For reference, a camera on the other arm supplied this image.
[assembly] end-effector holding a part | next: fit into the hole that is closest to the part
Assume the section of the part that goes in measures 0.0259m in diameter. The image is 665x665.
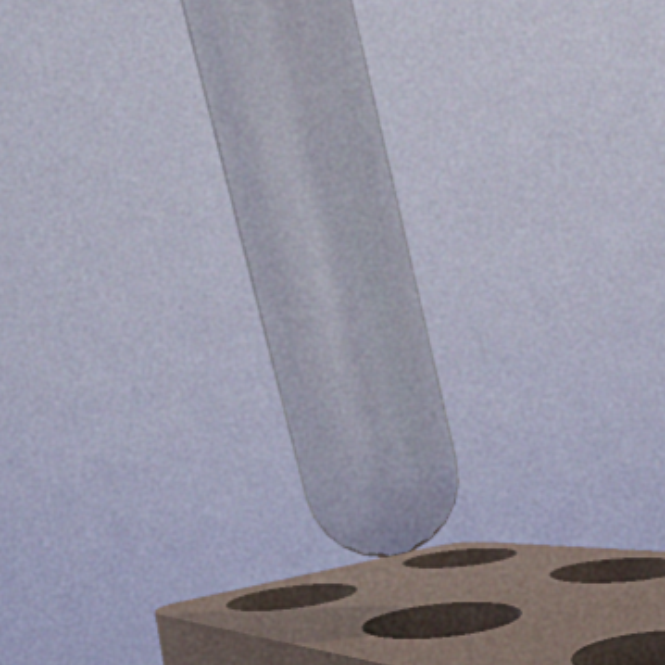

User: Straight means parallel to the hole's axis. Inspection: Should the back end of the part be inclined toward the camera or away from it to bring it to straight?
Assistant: The back end should be inclined 5° toward the camera.
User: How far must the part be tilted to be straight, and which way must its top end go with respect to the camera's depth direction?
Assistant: 5 degrees, top end toward the camera
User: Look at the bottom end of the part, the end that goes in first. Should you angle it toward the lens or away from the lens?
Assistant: away
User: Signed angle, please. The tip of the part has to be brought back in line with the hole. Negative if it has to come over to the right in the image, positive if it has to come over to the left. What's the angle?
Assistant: 8°
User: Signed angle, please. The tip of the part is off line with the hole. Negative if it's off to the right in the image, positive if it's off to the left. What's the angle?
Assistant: -8°
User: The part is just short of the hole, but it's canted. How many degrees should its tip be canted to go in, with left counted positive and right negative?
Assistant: +8°
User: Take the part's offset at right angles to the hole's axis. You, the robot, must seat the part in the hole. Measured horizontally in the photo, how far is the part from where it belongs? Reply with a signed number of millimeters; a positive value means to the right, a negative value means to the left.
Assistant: -6.0 mm
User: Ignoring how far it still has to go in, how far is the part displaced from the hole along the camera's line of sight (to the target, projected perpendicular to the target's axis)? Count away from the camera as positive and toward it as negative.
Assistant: +2.7 mm
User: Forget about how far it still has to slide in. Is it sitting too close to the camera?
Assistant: No
